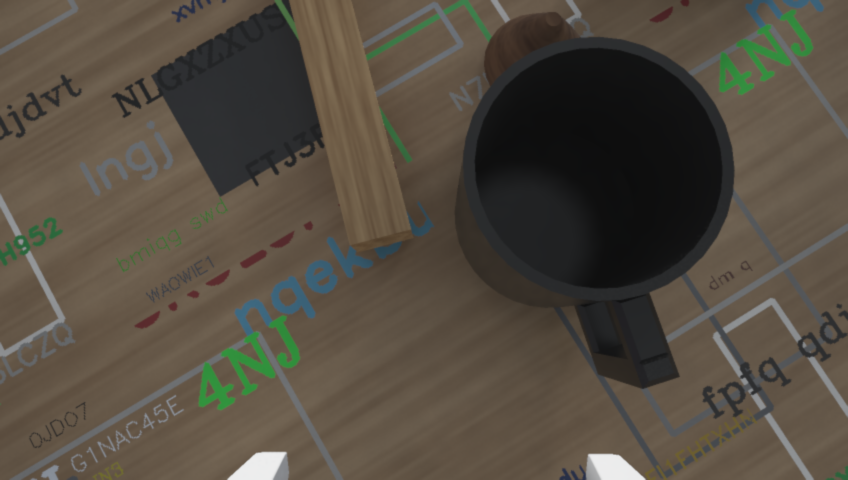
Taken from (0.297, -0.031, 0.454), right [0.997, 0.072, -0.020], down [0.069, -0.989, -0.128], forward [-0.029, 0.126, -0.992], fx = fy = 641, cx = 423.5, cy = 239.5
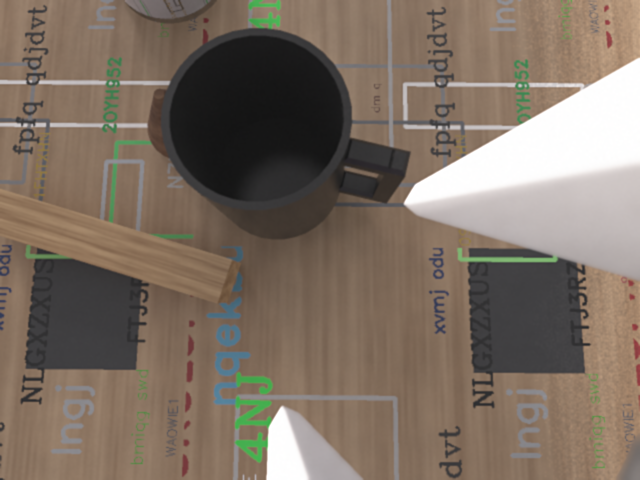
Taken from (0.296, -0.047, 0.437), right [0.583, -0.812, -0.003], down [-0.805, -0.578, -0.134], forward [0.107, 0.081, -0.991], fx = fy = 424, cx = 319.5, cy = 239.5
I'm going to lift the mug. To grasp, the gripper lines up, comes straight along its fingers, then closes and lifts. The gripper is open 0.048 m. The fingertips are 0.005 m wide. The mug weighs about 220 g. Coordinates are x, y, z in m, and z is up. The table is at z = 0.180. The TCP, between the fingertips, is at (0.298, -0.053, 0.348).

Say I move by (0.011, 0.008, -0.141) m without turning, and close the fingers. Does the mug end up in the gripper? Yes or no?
No
